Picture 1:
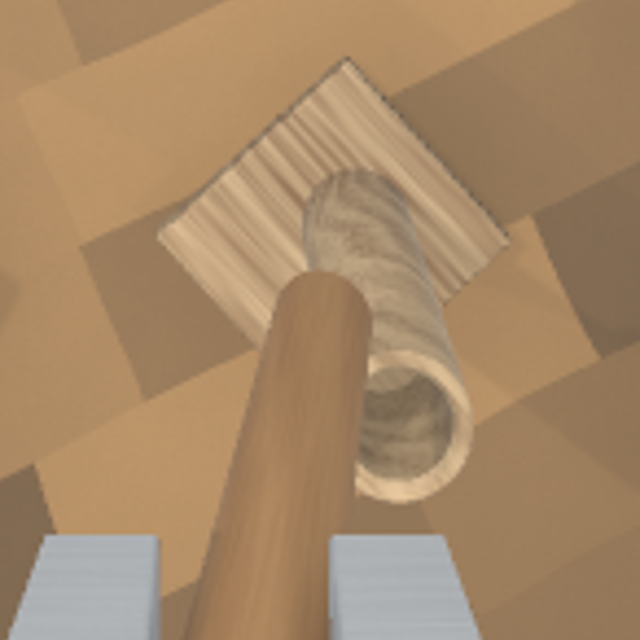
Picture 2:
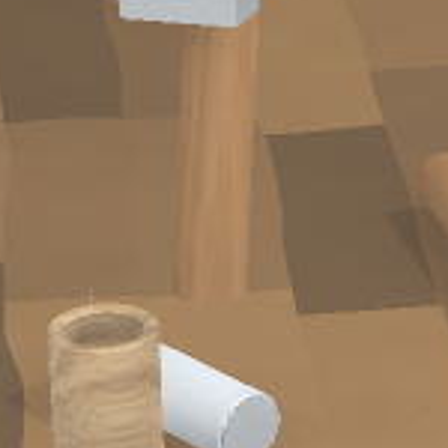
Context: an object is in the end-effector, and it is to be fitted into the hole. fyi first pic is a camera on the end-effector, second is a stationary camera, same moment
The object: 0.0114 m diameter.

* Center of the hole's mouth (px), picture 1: (399, 428)
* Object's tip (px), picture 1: (322, 320)
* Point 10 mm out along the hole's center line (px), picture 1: (411, 483)
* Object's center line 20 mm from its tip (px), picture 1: (303, 422)
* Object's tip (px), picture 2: (209, 293)
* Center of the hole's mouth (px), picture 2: (103, 326)
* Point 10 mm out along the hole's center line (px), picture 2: (100, 269)
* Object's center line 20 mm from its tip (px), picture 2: (214, 170)
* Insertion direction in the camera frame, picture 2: [0.09, 0.86, 0.50]
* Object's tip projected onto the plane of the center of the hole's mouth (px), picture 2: (209, 314)
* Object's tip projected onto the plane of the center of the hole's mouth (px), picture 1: (320, 304)
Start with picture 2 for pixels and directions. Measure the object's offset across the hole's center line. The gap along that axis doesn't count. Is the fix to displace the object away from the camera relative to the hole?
No
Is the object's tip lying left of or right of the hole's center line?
Right
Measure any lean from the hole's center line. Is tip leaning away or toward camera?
toward
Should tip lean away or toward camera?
away
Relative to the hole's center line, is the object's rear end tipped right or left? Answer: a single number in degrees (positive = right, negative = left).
+4
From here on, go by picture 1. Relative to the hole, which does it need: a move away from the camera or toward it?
away
